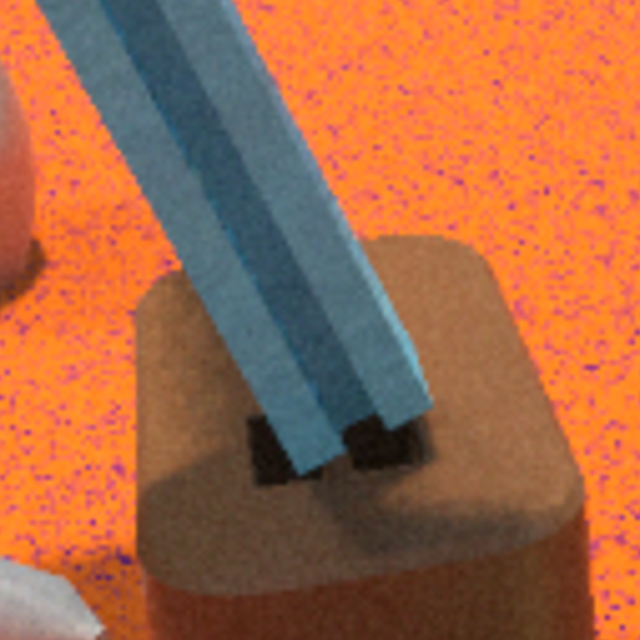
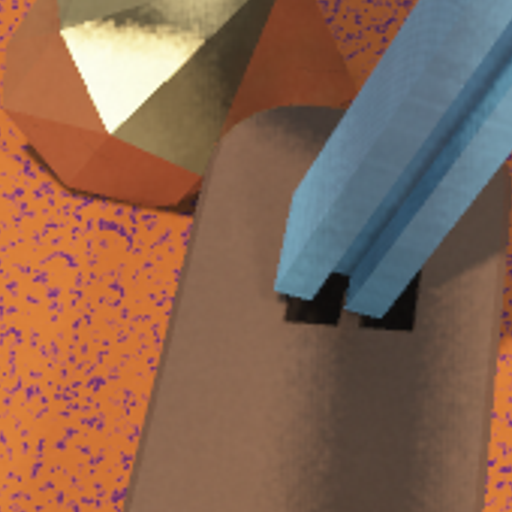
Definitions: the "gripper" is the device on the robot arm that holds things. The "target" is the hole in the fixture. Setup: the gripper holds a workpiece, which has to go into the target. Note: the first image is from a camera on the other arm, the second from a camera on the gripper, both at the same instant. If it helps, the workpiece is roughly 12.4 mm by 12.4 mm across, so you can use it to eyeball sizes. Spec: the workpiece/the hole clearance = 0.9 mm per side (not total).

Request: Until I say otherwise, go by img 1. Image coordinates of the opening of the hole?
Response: x=333, y=437
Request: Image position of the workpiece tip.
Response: x=358, y=409
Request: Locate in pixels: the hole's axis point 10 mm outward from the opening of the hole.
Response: x=322, y=332
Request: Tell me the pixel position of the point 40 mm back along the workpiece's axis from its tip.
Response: x=146, y=15
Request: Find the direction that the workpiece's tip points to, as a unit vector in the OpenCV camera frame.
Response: [0.38, 0.86, 0.34]
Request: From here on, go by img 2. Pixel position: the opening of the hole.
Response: x=357, y=269
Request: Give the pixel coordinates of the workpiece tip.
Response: x=336, y=255
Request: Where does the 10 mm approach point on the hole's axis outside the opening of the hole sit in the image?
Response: x=357, y=221
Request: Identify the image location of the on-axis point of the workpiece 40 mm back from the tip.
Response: x=476, y=58
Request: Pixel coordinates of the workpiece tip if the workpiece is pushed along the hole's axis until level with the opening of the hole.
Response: x=336, y=266
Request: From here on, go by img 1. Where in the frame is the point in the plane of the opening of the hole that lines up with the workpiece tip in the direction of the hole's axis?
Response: x=361, y=433
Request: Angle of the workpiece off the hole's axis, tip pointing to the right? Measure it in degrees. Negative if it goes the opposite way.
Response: 20
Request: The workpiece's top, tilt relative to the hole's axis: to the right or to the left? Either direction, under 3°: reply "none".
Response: left
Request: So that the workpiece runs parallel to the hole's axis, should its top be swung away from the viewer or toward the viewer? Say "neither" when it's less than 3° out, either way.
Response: neither
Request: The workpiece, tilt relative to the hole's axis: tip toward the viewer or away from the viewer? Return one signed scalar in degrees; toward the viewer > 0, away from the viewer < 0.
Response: -2
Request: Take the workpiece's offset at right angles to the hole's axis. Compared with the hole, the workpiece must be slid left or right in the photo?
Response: Left
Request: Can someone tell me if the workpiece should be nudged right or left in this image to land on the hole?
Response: It should be nudged left.
